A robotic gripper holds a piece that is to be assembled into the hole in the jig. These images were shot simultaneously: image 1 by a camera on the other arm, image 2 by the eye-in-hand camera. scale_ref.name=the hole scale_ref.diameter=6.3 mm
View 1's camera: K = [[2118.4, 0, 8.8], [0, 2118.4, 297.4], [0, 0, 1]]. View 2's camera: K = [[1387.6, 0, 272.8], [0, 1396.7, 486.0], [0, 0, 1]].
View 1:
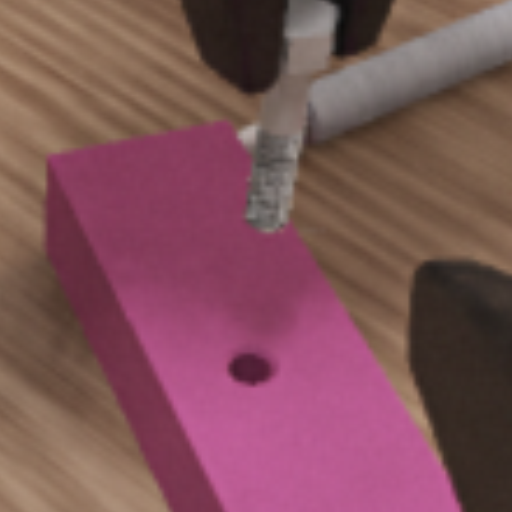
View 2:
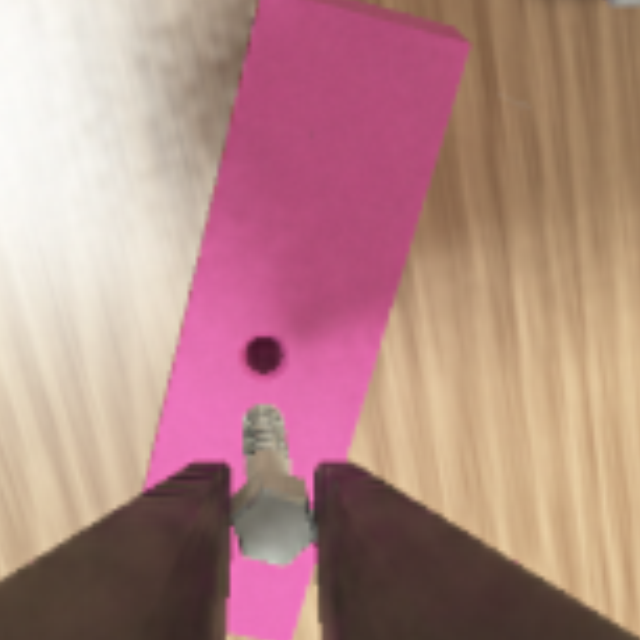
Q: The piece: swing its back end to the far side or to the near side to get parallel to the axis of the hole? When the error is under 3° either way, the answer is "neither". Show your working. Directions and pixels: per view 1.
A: If it were straight, the piece would be seen about 49° from end-on
It's seen about 51° from end-on
Its back end leans 51 - 49 = 2° to the far side, so its leading end points to the near side
=> neither
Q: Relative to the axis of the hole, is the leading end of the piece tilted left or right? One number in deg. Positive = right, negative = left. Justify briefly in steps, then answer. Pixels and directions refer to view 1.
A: Leading end at [266, 218]
30 mm back along its center line: [295, 30]
If it were straight, that would be at [286, 34]
The difference has a component of 8.9 px right
At about 8.22 px/mm, that's 8.9 / 8.22 = 1.1 mm
Its back end leans asin(1.1 / 30) = 2° that way, so its leading end points left
=> -2
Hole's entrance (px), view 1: [250, 365]
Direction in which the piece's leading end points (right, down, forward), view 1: [-0.04, 0.74, 0.67]
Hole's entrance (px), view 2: [263, 357]
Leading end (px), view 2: [262, 422]
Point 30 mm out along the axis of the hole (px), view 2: [262, 431]
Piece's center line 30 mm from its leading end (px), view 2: [273, 518]
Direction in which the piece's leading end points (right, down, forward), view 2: [-0.05, -0.42, 0.91]
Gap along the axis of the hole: 27.2 mm
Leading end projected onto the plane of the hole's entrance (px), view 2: [263, 356]
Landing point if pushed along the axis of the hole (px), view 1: [250, 364]
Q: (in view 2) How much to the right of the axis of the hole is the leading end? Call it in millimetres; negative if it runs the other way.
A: 0.0
